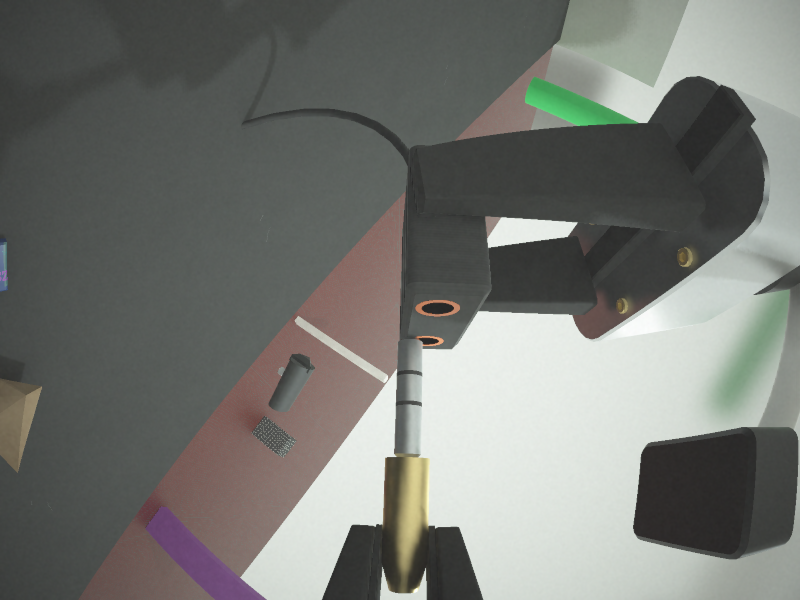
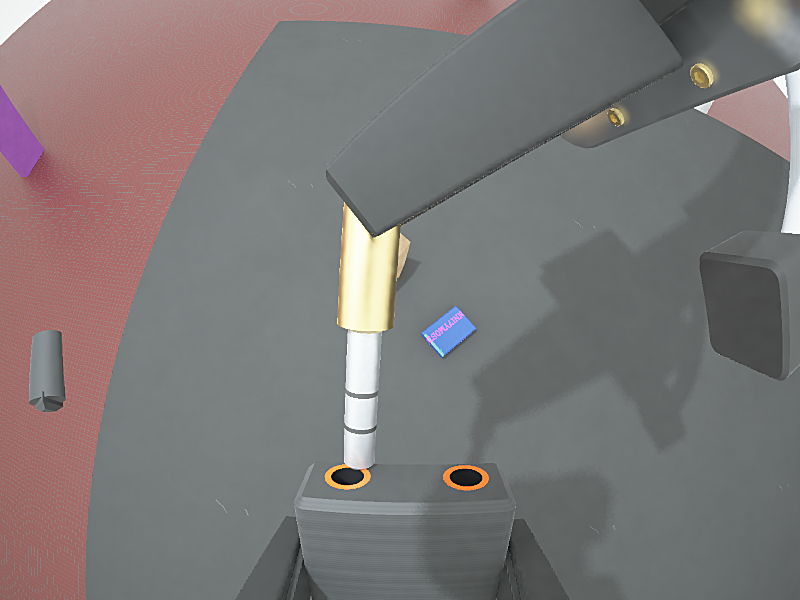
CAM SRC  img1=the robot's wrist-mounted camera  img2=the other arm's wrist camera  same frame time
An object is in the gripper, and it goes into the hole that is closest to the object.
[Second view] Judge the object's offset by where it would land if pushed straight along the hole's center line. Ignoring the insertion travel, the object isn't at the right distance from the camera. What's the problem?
It's too far from the camera.

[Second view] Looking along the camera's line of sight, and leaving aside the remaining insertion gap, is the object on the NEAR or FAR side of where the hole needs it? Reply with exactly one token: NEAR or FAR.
FAR

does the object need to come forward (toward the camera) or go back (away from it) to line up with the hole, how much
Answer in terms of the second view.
forward, 3.9 mm

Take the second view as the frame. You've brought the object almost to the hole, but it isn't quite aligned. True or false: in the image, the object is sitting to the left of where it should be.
False

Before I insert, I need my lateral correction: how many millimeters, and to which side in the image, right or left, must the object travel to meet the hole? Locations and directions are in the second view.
2.4 mm, left

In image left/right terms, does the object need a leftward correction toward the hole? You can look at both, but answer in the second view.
Yes

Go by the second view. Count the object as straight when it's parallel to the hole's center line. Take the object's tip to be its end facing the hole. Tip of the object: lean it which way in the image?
Right
